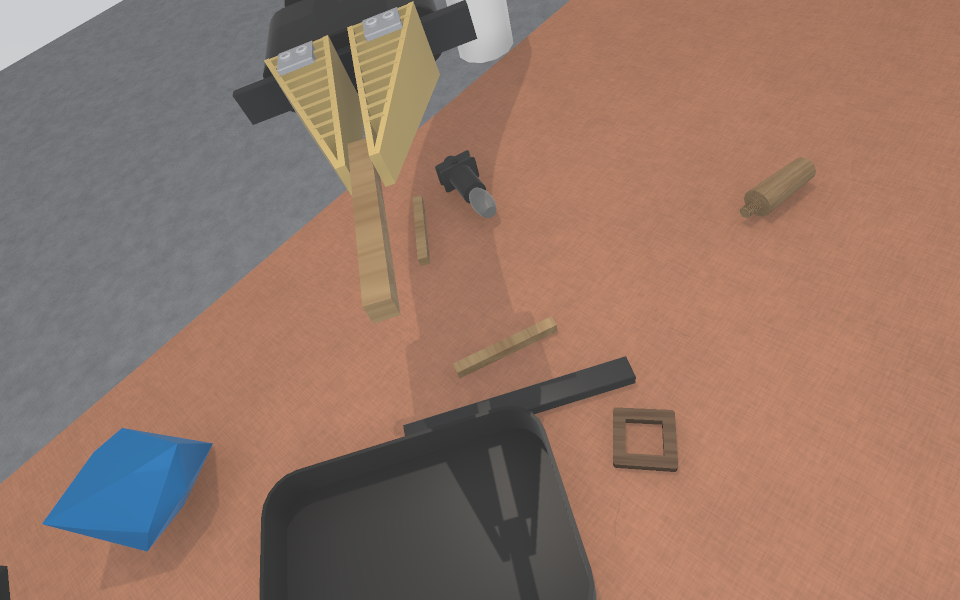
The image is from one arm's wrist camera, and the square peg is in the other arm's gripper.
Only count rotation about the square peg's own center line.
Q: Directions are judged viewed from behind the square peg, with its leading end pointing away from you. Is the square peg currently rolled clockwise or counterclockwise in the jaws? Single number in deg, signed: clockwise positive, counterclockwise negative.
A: -3.9
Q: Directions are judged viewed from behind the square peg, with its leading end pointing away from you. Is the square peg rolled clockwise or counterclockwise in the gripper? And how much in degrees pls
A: 3.9° counterclockwise
